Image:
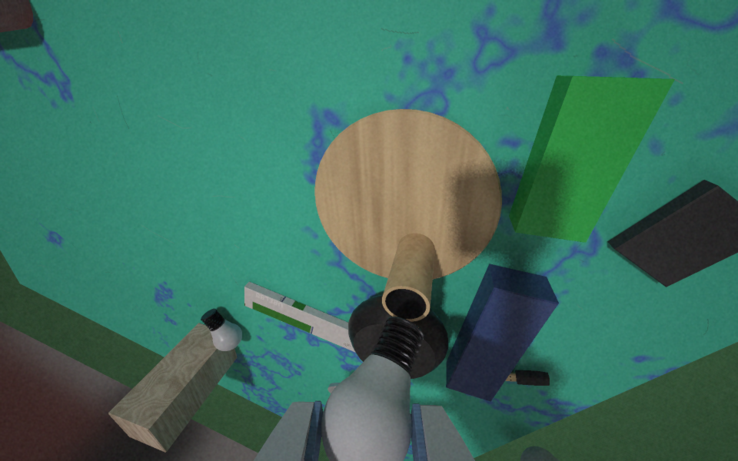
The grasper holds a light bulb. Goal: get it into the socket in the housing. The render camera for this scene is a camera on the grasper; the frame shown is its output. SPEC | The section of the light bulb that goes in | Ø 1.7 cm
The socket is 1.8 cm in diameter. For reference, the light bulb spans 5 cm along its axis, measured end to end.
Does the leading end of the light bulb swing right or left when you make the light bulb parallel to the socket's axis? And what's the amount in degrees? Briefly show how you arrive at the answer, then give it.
Leading end at x=405, y=327
30 mm back along its center line: x=374, y=404
If it were straight, that would be at x=391, y=402
The difference has a component of 17.7 px left
At about 3.07 px/mm, that's 17.7 / 3.07 = 5.8 mm
Its tail end leans asin(5.8 / 30) = 11° that way, so its leading end points right
Answer: Left, 11°
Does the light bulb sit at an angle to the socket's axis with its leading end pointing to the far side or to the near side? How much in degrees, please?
Near side, 15°
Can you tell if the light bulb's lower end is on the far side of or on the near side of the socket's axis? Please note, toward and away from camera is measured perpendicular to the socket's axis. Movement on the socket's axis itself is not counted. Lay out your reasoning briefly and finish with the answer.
Leading end at x=405, y=327, socket at x=405, y=304
Gap along the axis ≈ 9.2 mm
Pushed straight in, it lands at x=408, y=311
Its miss has a component of 5.8 px to the far side
Scale that way ≈ 1.61 px/mm
Offset = 5.8 / 1.61 = 3.6 mm
Answer: Far side
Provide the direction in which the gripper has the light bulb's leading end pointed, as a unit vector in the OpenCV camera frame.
[0.44, -0.66, 0.61]
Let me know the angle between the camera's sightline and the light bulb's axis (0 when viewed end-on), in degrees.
66°
